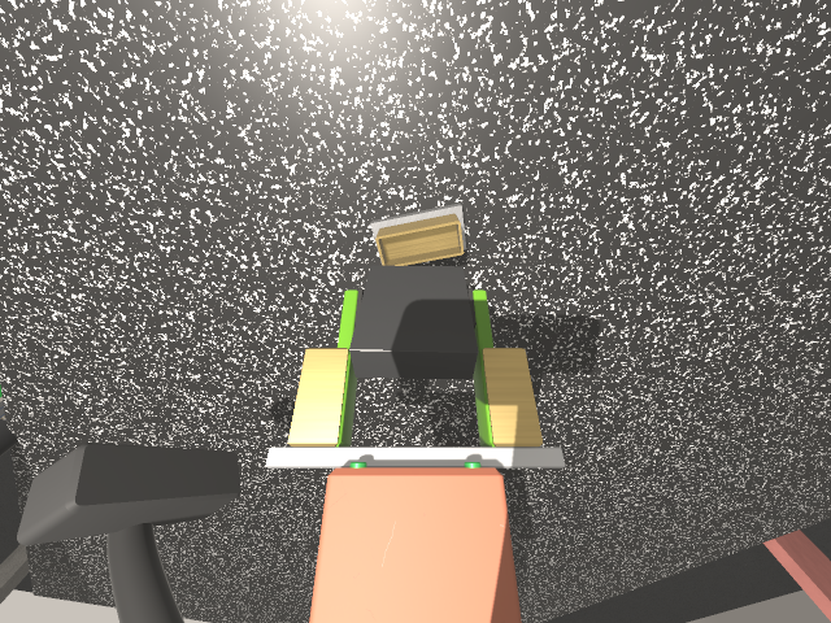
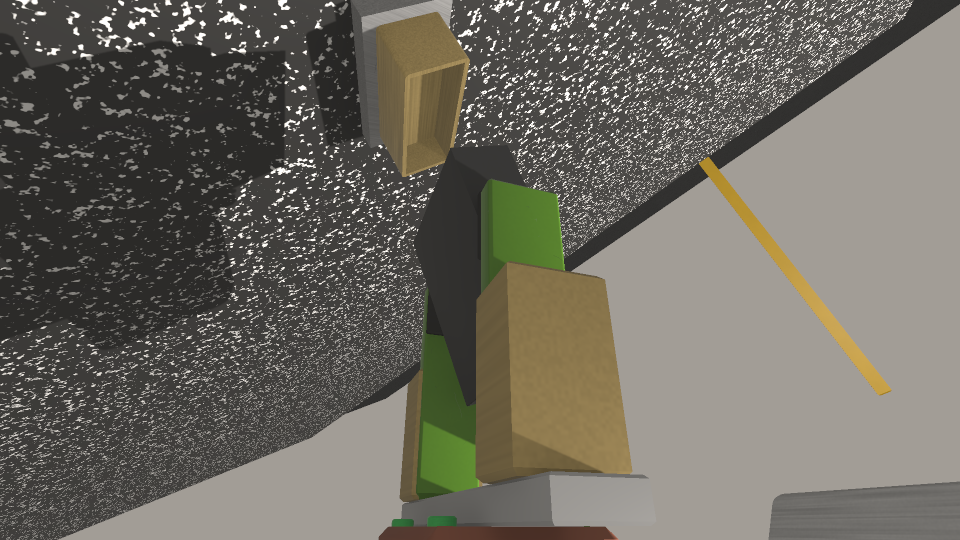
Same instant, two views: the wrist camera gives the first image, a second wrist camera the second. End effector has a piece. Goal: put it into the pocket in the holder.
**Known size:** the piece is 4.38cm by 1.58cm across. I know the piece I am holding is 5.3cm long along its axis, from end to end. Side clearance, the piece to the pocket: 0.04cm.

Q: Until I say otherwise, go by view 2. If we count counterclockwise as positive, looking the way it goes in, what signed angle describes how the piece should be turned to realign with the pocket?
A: 11°

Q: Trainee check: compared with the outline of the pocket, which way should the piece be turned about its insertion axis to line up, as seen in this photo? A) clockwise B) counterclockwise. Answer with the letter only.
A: B

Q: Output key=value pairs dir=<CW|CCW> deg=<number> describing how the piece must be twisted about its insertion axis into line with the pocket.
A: dir=CCW deg=11

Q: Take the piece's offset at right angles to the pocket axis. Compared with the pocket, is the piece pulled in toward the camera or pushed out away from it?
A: Pulled in

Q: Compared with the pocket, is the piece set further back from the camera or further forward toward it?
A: Further forward

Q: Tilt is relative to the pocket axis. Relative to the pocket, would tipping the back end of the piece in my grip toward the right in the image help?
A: Yes

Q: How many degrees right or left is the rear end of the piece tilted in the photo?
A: 8° left.

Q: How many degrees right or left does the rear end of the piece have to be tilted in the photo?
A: 8° right.

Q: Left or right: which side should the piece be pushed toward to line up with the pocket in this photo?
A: right

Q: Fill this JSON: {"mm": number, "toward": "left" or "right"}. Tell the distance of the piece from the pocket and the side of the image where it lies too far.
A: {"mm": 5.3, "toward": "left"}

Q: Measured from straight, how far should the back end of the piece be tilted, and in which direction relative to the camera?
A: 7°, away from the camera
